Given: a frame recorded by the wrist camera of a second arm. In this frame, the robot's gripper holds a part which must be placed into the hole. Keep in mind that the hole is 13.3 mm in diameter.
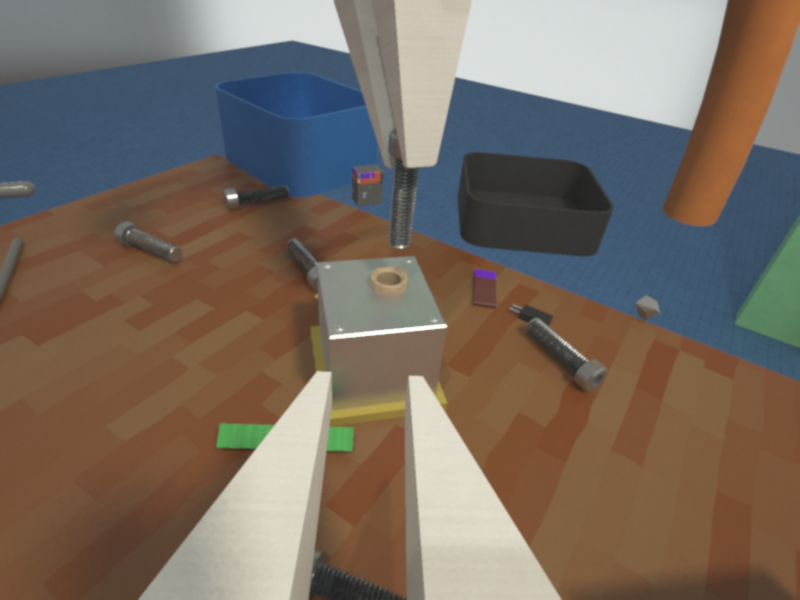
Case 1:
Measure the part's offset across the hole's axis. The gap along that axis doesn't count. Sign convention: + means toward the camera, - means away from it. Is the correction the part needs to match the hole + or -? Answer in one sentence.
The correction is +.
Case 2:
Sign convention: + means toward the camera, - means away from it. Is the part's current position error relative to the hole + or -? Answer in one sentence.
The error is -.
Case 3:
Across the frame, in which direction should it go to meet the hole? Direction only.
left
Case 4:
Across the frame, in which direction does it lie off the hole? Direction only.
right
